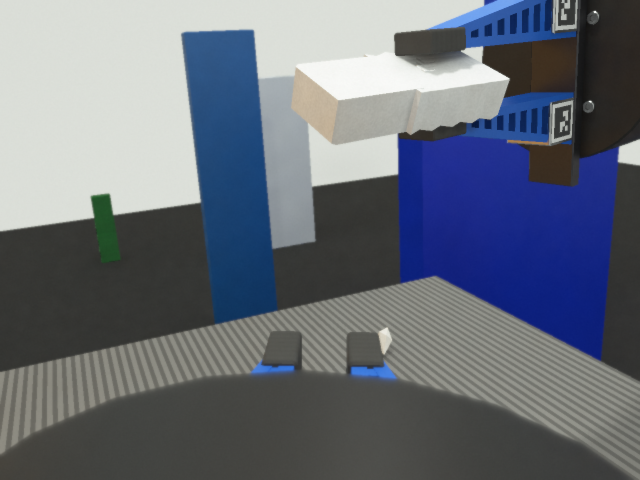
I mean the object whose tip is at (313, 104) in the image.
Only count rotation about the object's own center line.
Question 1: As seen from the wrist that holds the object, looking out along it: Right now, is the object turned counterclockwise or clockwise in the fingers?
counterclockwise
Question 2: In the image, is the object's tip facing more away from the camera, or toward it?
toward
